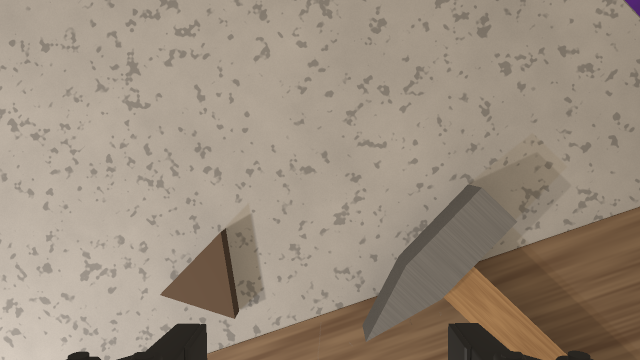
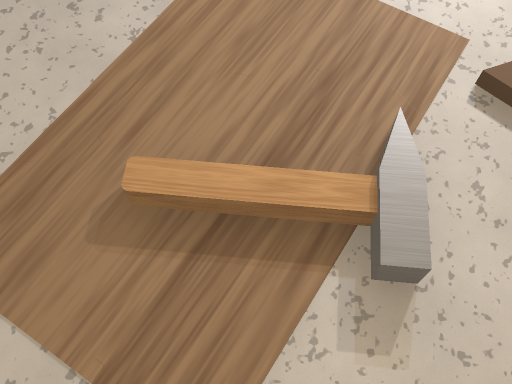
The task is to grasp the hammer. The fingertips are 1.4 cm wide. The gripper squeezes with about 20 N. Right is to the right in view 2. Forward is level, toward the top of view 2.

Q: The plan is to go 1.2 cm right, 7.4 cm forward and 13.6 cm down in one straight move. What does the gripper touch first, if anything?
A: Nothing
